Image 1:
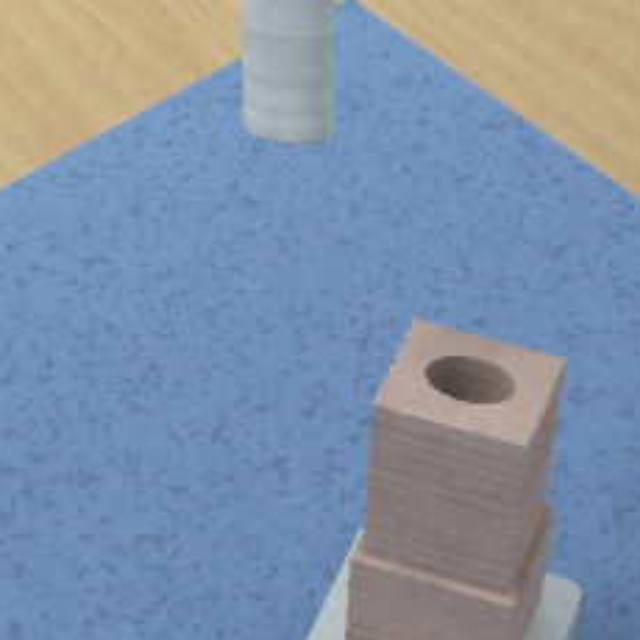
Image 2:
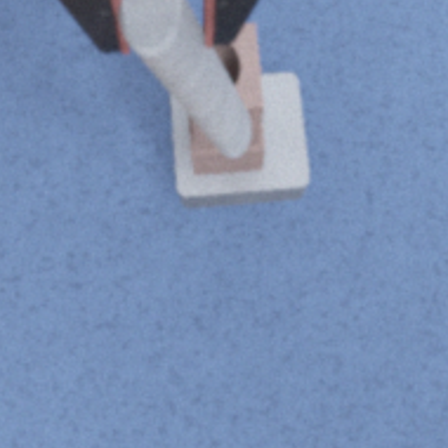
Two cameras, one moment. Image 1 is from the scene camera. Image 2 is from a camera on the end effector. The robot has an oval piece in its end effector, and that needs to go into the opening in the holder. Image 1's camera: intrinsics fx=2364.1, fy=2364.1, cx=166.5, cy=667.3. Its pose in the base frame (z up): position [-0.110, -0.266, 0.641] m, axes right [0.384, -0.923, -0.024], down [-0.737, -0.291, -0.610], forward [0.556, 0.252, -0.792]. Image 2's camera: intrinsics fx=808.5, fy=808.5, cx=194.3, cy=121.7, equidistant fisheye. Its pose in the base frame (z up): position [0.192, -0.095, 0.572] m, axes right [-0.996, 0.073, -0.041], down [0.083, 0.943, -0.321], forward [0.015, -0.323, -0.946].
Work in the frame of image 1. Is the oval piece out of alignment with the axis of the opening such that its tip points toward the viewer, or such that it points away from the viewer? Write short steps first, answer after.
Tip at (288, 132)
20 mm back along its center line: (288, 22)
If it were straight, that would be at (290, 34)
The difference has a component of 13.6 px away from the viewer
At about 3.88 px/mm, that's 13.6 / 3.88 = 3.5 mm
Its top leans asin(3.5 / 20) = 10° that way, so its tip points toward the viewer
Final answer: Toward
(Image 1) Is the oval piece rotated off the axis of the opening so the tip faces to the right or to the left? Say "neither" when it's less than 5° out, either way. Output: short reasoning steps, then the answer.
Tip at (288, 132)
20 mm back along its center line: (288, 22)
If it were straight, that would be at (290, 34)
The difference has a component of 3.7 px to the left
At about 6.16 px/mm, that's 3.7 / 6.16 = 0.6 mm
Its top leans asin(0.6 / 20) = 2° that way, so its tip points to the right
Final answer: neither
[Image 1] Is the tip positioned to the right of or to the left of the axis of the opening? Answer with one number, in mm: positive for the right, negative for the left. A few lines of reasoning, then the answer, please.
Tip at (288, 132), opening at (470, 379)
Gap along the axis ≈ 45.2 mm
Pushed straight in, it lands at (284, 326)
Its miss has a component of 189.4 px to the left
Scale that way ≈ 5.52 px/mm
Offset = 189.4 / 5.52 = 34.3 mm
Final answer: -34.3
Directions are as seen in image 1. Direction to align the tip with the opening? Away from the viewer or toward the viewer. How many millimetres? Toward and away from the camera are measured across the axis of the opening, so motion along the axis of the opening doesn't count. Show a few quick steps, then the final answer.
Image 1: tip at (288, 132), opening at (470, 379)
Image 2: tip at (232, 128), opening at (223, 65)
Let g be the gap along the axis, d the offset away from image 1's camera, and s the offset to the right in image 1
s ≈ -34.3 mm
In image 1 it looks 38.3 mm out along the axis: 0.7 g + 0.71 d + 0.04 s = 38.3
In image 2 it looks 1.8 mm across the axis (right is positive): -0.94 d - 0.35 s = 1.8
Solving: g = 45.7 mm, d = 10.9 mm
Final answer: Toward, 10.9 mm
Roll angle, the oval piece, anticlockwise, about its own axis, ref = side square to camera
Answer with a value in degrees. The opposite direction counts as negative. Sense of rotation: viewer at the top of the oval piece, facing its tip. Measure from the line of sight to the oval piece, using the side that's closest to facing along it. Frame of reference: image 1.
-21
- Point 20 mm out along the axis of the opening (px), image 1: (479, 298)
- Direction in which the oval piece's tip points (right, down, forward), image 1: [0.04, 0.74, 0.67]
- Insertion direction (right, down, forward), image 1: [0.02, 0.61, 0.79]
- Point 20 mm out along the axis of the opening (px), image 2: (223, 39)
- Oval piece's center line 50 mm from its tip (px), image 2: (193, 71)
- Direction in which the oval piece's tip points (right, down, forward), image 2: [0.19, 0.23, 0.95]
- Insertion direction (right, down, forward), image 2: [0.04, 0.32, 0.95]
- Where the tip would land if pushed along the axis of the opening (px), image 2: (231, 175)
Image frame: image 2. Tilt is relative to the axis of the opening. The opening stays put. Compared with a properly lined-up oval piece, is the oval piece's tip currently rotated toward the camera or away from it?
The tip is rotated 5° away from the camera.
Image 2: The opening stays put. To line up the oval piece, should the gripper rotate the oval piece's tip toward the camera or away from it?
Rotate the tip 5° toward the camera.
